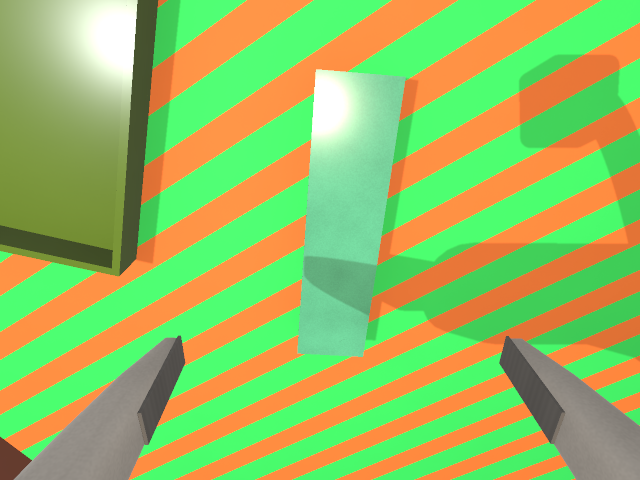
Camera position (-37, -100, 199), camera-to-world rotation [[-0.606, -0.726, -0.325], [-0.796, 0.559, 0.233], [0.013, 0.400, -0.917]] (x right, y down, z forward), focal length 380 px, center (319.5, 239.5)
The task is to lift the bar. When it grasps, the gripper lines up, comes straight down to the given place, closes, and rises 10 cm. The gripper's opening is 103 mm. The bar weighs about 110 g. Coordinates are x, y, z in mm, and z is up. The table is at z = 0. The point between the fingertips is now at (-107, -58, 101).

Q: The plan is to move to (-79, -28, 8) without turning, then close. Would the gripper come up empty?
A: Yes

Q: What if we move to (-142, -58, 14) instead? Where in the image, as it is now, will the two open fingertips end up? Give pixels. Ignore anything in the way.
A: (277, 286) and (461, 287)

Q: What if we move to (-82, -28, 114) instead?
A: (30, 374) and (390, 375)
